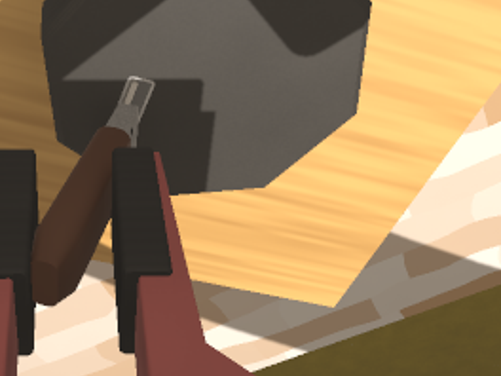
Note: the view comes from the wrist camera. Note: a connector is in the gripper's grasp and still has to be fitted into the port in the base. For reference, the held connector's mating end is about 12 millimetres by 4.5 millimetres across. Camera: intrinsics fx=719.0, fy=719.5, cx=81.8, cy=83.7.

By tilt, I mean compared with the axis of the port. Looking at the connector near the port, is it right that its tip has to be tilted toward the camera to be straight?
Yes

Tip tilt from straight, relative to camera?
10° away from the camera.

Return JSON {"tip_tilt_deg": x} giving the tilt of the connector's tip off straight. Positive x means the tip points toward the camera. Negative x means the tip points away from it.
{"tip_tilt_deg": -10}

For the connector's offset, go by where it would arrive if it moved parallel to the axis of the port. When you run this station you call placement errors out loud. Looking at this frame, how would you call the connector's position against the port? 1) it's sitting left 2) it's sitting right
1

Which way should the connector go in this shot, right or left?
It should go right.

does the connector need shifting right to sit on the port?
yes

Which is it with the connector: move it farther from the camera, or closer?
Move it closer to the camera, 5.3 mm.

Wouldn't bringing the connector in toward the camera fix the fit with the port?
Yes

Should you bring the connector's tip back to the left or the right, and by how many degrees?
The left, 18°

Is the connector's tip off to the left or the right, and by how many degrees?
The right, 18°

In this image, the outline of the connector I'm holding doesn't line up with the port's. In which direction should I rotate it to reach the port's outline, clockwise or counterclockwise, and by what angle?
Clockwise, 17°.
